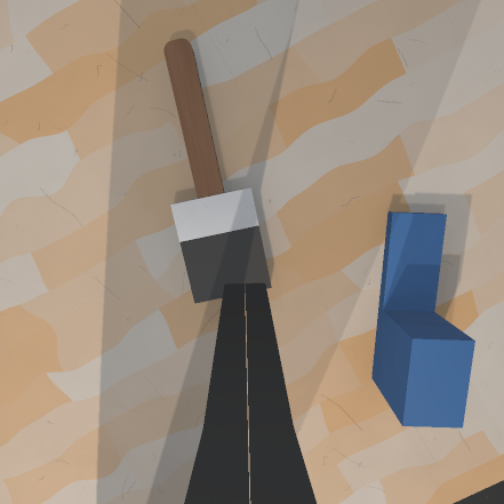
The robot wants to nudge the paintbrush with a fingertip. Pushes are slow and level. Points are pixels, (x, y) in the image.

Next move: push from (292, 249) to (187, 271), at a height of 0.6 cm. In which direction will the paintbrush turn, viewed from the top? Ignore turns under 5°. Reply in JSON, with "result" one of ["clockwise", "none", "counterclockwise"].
{"result": "clockwise"}
